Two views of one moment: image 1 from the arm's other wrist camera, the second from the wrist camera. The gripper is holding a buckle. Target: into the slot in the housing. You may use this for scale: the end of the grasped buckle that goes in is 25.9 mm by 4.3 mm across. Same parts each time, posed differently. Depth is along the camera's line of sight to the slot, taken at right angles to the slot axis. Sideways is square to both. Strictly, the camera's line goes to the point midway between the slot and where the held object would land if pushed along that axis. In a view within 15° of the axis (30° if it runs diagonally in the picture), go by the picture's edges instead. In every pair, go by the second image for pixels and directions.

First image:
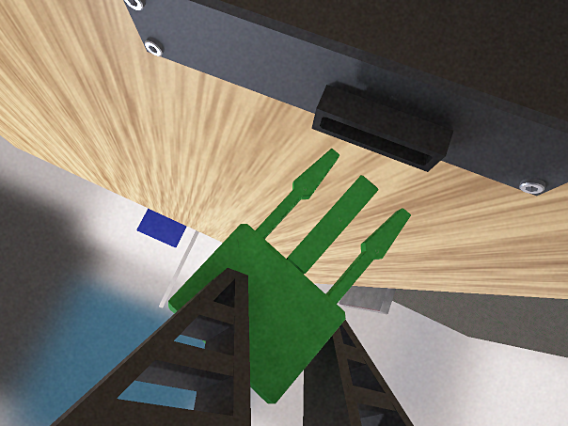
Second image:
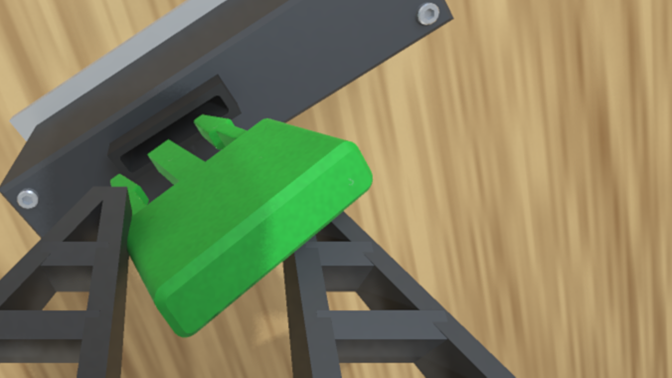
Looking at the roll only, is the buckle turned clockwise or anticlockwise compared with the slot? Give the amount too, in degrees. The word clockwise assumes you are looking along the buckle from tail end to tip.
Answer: 3.1° clockwise
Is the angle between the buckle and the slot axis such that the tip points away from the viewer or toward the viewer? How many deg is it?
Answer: 12.8° away
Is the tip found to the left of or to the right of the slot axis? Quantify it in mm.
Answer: 2.6 mm left
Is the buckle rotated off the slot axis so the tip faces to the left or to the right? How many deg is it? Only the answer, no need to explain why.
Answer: 15.0° left

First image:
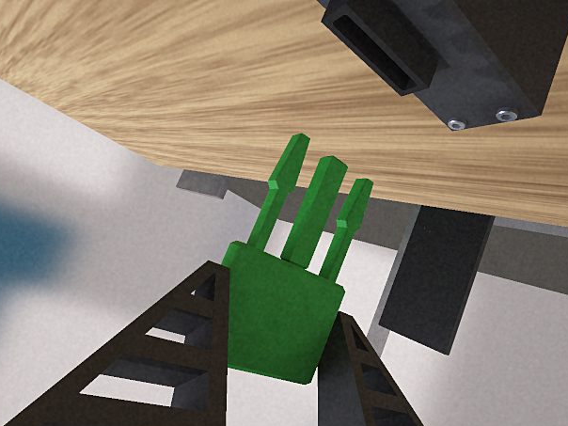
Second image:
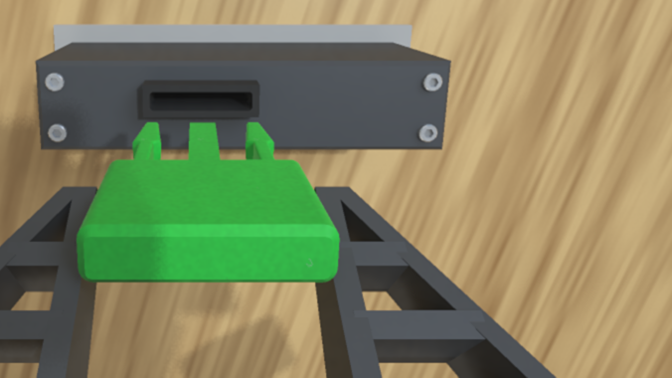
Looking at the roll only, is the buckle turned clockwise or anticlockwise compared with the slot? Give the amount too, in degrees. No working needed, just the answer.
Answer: 0.0°
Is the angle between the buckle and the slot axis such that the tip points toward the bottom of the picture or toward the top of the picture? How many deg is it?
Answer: 0.0°
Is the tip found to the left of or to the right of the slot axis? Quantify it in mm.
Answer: 0.0 mm
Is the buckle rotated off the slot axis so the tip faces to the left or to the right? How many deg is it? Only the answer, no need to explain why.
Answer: 0.0°

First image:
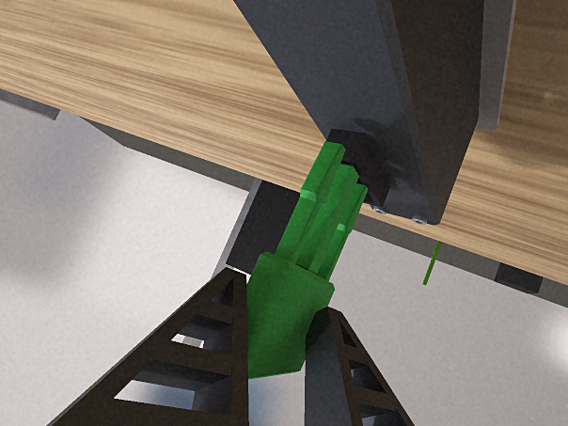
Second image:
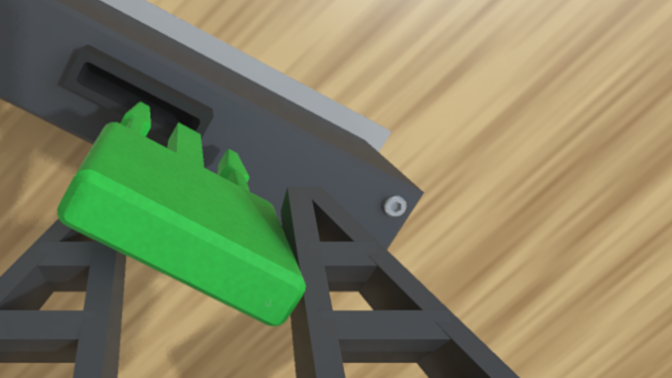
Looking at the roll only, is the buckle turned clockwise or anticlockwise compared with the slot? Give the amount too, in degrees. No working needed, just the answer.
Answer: 1.0° clockwise
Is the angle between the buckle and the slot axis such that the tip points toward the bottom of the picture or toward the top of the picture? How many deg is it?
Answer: 0.9° down
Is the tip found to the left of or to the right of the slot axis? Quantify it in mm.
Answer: 9.3 mm right
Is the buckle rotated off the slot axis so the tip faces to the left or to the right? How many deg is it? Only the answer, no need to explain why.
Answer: 0.7° left

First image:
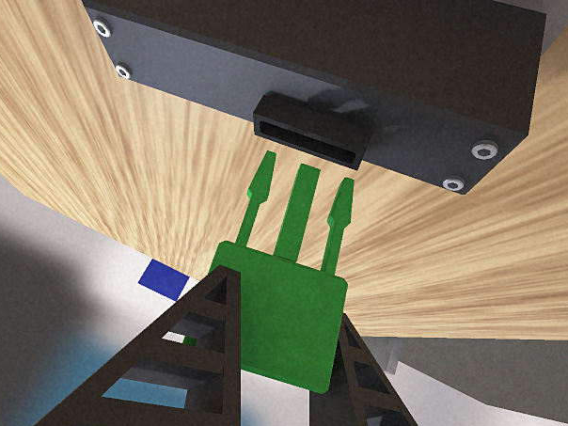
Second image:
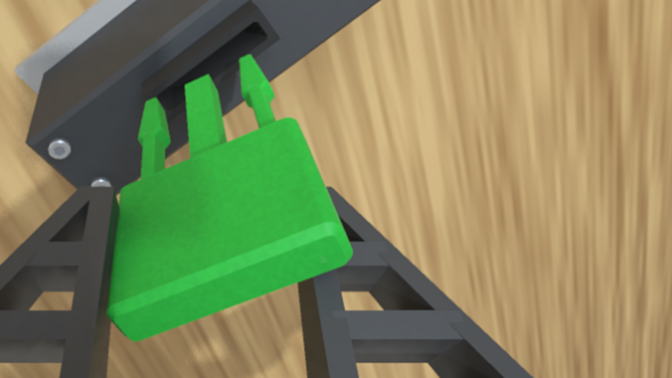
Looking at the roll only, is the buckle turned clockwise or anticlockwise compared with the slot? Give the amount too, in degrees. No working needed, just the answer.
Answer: 10.0° clockwise
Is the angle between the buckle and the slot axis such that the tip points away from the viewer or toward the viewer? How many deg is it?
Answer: 1.7° toward
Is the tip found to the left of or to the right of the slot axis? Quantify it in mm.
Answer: 3.7 mm left
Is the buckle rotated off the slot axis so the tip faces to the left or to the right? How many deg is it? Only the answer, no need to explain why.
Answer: 7.7° right

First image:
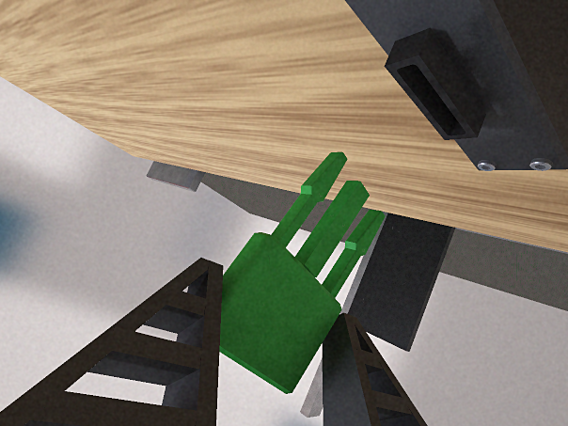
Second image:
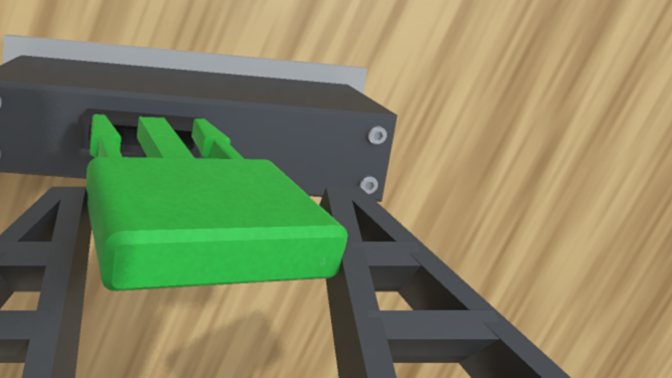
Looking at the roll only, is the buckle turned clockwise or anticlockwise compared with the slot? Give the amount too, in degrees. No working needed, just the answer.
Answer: 1.5° clockwise
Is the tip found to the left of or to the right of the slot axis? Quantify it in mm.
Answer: 1.3 mm right
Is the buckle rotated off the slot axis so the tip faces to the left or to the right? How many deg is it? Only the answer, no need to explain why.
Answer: 14.4° left
